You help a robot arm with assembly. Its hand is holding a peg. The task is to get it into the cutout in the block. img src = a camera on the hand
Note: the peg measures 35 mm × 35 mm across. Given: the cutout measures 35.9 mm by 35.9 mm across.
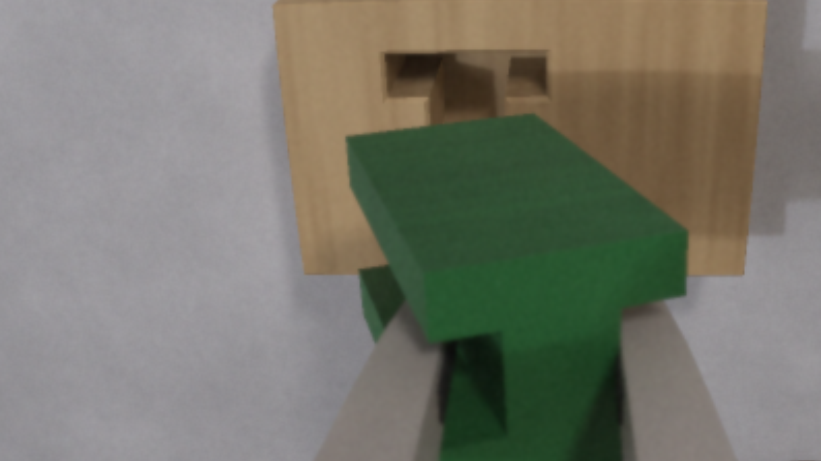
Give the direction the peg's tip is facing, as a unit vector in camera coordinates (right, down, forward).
[-0.34, -0.35, 0.87]
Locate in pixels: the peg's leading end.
(446, 214)
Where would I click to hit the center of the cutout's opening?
(467, 129)
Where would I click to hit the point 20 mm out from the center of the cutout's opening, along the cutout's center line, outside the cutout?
(459, 165)
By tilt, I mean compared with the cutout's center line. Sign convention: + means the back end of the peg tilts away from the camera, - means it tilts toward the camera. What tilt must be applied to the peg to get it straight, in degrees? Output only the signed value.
+11
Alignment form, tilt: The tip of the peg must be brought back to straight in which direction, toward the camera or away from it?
The tip must be brought back 11° toward the camera.
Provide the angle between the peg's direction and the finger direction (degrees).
20°
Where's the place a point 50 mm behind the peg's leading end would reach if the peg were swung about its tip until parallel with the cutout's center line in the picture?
(412, 374)
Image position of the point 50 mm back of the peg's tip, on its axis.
(534, 334)
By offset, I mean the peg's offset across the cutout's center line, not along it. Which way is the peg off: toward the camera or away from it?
Toward the camera, 1.1 mm.
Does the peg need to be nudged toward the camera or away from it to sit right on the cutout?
Away from it
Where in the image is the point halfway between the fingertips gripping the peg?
(534, 310)
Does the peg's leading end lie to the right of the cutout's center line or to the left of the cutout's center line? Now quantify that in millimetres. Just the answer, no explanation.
left, 0.3 mm
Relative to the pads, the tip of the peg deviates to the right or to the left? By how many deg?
left, 20°
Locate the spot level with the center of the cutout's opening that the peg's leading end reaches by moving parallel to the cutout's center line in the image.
(467, 125)
